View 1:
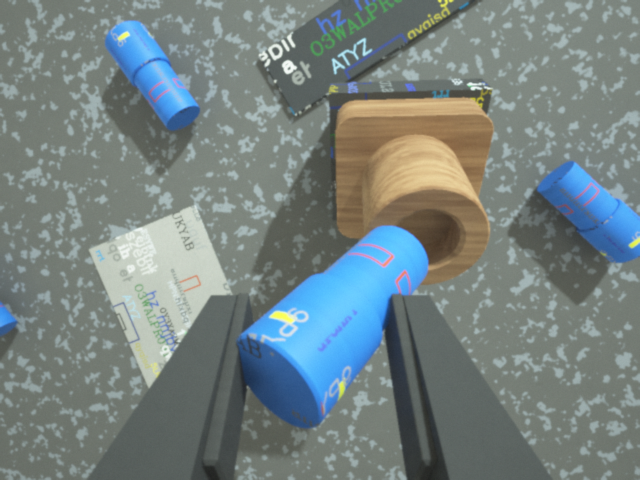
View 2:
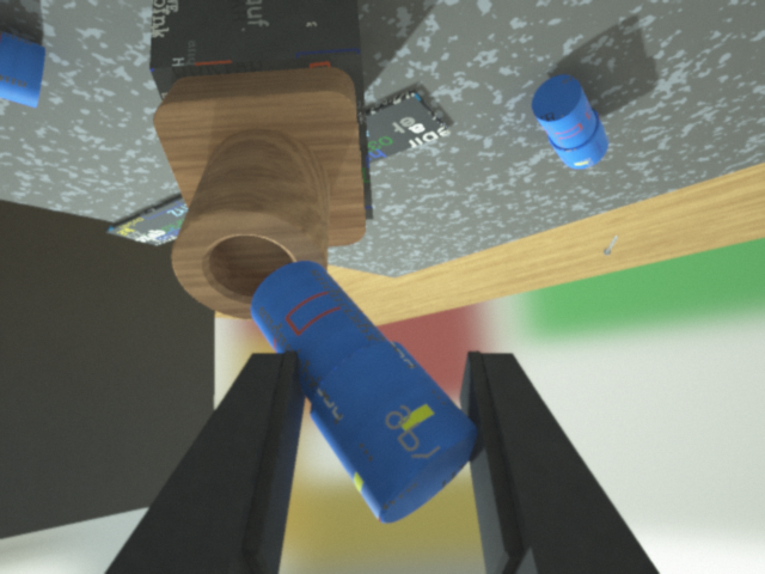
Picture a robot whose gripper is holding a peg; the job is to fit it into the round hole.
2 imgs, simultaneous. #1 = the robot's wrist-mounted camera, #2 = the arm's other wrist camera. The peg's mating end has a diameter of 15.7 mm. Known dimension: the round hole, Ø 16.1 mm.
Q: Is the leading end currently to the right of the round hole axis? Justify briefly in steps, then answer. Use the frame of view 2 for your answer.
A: Leading end at [291, 295], round hole at [251, 271]
Gap along the axis ≈ 6.8 mm
Pushed straight in, it lands at [294, 270]
Its miss has a component of 41.7 px to the right
Scale that way ≈ 5.34 px/mm
Offset = 41.7 / 5.34 = 7.8 mm
Final answer: Yes
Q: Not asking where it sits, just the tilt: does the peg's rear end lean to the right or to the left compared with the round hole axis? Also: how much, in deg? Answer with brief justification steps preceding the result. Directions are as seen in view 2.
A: Leading end at [291, 295]
30 mm back along its center line: [388, 420]
If it were straight, that would be at [274, 453]
The difference has a component of 110.0 px to the right
At about 6.99 px/mm, that's 110.0 / 6.99 = 15.7 mm
Its rear end leans asin(15.7 / 30) = 32° that way, so its leading end points to the left
Final answer: 32° right
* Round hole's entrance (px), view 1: [426, 241]
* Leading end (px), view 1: [394, 257]
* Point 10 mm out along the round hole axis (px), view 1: [433, 269]
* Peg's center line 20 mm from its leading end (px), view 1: [346, 308]
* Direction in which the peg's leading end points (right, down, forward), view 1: [0.59, -0.44, 0.68]
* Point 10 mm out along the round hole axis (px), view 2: [243, 310]
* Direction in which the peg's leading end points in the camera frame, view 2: [-0.59, -0.60, 0.54]
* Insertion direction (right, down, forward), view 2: [-0.06, -0.70, 0.71]
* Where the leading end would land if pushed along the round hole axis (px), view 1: [391, 239]
